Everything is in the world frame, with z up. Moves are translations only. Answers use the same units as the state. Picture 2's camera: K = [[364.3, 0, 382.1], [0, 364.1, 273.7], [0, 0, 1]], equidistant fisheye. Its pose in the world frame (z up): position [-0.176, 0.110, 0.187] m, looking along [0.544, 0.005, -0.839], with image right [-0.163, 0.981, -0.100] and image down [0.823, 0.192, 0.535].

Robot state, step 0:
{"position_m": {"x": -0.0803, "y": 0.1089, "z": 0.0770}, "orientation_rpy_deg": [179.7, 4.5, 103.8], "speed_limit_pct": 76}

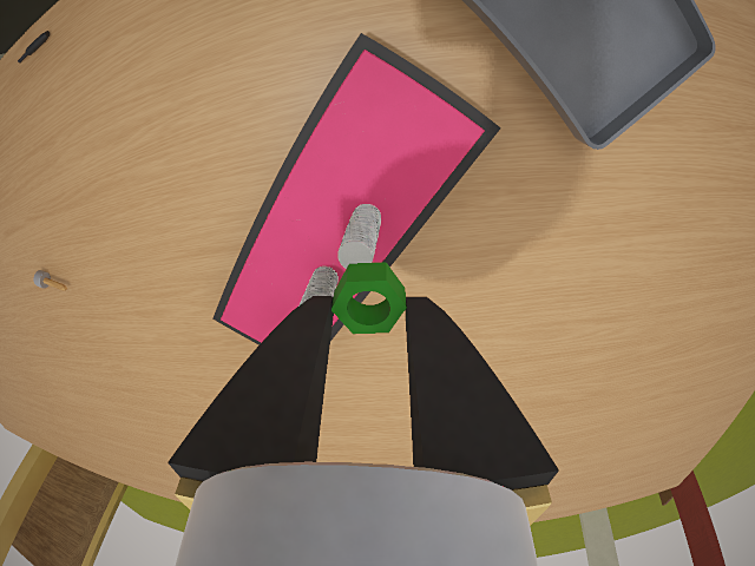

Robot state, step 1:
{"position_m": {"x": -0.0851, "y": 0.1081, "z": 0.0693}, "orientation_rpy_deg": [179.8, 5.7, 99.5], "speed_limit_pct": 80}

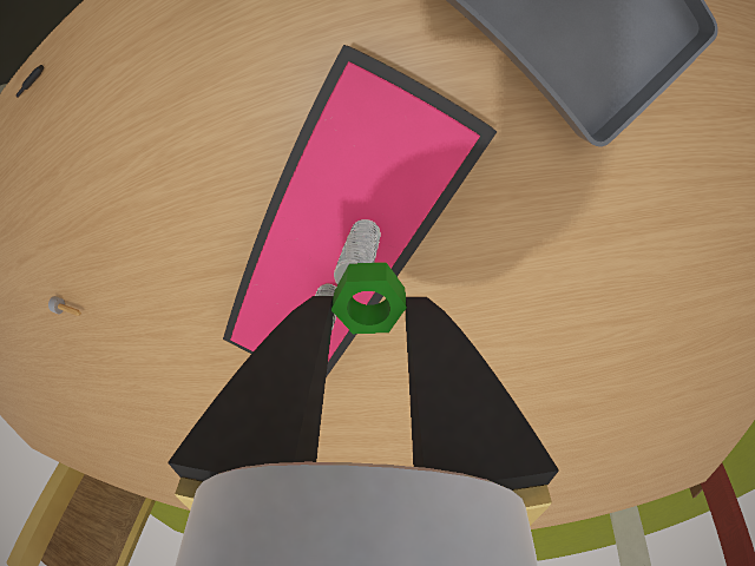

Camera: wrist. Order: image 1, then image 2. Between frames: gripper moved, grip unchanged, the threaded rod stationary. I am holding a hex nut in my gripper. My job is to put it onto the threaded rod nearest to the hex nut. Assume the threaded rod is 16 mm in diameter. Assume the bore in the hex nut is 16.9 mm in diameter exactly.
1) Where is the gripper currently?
{"x": -0.0851, "y": 0.1081, "z": 0.0693}
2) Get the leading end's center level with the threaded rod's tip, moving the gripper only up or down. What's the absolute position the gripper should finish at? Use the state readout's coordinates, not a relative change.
{"x": -0.0851, "y": 0.1081, "z": 0.0668}
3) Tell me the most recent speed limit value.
80%
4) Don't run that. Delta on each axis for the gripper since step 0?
{"x": -0.0048, "y": -0.0008, "z": -0.0077}
